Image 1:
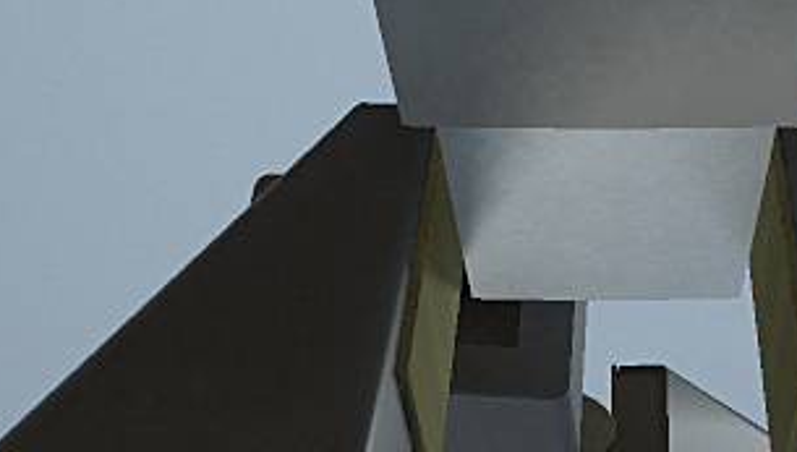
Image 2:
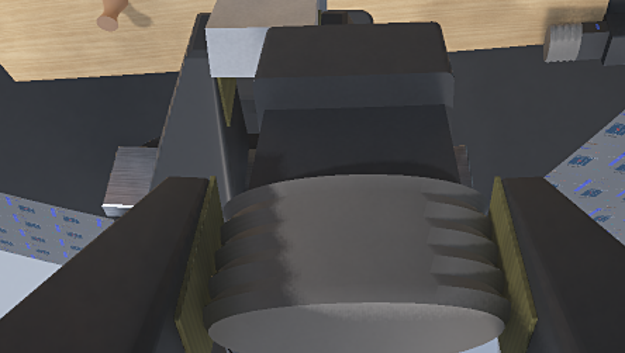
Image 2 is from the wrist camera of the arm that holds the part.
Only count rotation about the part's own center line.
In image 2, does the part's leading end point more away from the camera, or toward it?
Away
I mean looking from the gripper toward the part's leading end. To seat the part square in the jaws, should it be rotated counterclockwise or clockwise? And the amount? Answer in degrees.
Clockwise, 2°
